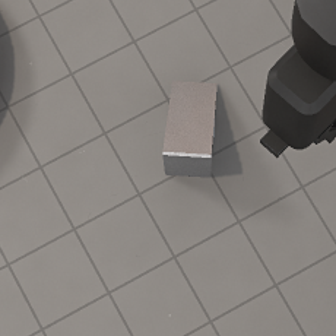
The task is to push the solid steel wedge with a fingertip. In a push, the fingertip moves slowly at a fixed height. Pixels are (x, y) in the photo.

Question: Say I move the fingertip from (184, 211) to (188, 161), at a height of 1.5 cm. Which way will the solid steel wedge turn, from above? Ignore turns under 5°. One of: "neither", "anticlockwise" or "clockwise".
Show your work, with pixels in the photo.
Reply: In the photo, it goes mostly up.
The center of mass is at (190, 135).
The push's line passes through the center of mass.
Pushing up, through the center of mass, slides it with almost no turn.
Answer: neither
